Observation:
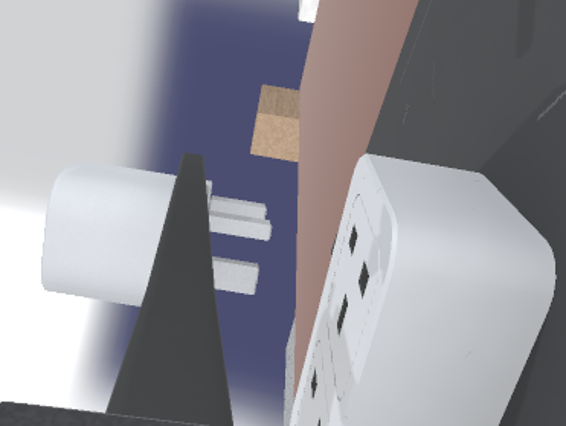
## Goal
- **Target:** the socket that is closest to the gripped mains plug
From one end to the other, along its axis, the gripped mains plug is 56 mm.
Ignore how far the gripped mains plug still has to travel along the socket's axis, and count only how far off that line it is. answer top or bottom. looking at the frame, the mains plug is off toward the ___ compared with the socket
top
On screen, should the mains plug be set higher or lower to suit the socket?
lower
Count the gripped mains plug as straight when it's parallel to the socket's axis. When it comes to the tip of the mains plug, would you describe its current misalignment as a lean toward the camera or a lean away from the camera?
Away
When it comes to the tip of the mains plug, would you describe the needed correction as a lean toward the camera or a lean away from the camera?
Toward
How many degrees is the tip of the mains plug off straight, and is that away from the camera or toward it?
2°, away from the camera
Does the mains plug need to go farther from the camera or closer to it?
Closer to the camera, by 10.3 mm.
